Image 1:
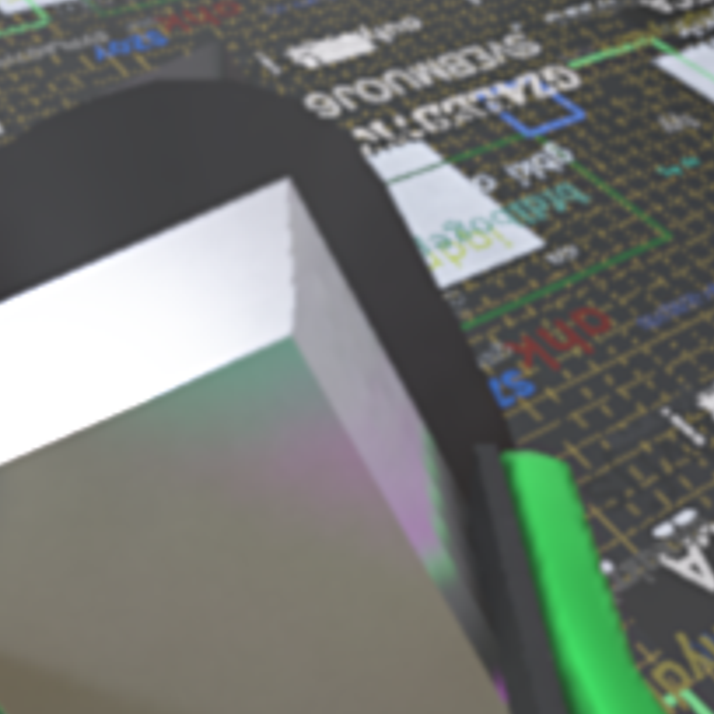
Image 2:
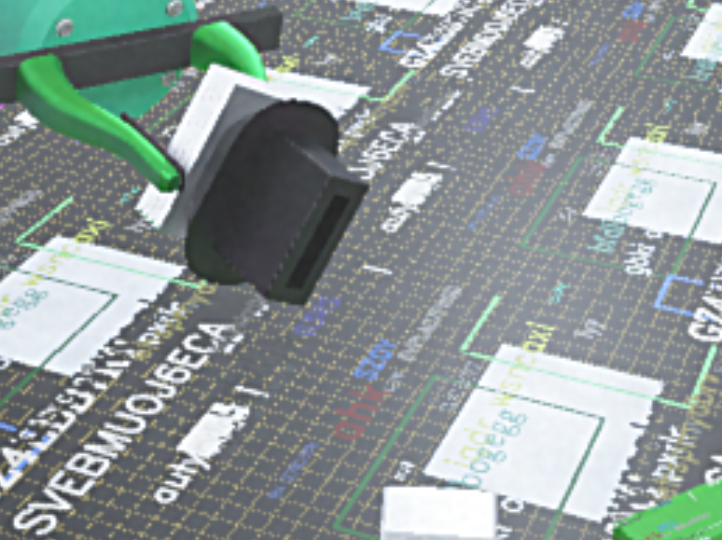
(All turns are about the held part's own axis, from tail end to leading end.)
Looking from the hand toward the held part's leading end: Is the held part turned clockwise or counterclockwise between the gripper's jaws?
Counterclockwise
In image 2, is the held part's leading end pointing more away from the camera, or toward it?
Toward
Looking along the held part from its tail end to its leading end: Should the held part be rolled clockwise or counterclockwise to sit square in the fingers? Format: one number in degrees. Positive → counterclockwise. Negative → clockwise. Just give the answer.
-27
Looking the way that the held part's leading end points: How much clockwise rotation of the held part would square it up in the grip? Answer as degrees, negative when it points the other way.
27
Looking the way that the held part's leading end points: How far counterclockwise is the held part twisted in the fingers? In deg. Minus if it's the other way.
27
